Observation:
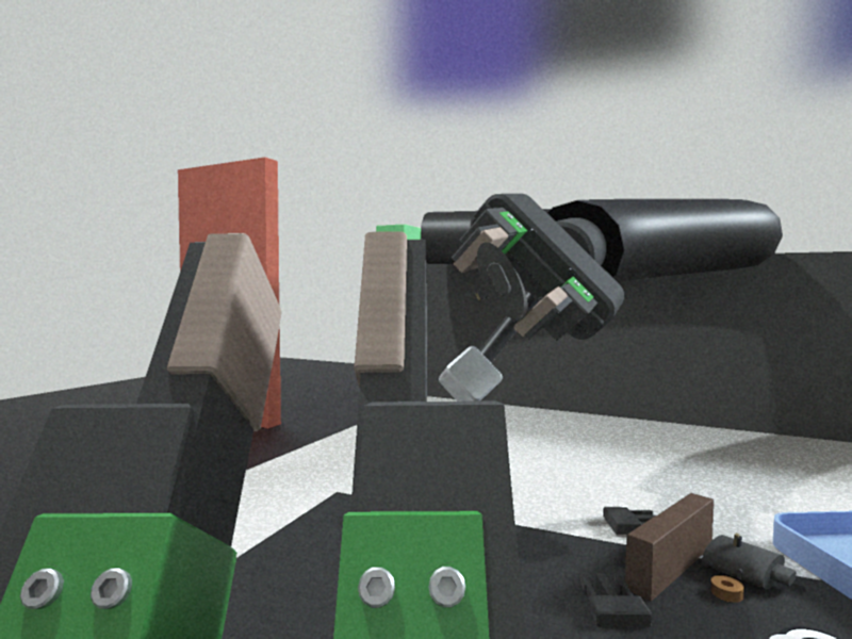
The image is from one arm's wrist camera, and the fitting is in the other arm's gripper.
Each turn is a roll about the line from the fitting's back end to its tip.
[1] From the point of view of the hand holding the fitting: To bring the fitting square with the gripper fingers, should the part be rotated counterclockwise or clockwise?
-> Clockwise
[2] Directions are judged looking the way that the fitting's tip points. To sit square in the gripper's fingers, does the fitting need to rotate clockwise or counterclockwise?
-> Clockwise
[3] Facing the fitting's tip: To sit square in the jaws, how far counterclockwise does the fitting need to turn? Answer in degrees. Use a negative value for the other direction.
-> 19
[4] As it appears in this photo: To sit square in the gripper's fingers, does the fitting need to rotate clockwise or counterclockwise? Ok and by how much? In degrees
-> Counterclockwise, 19°
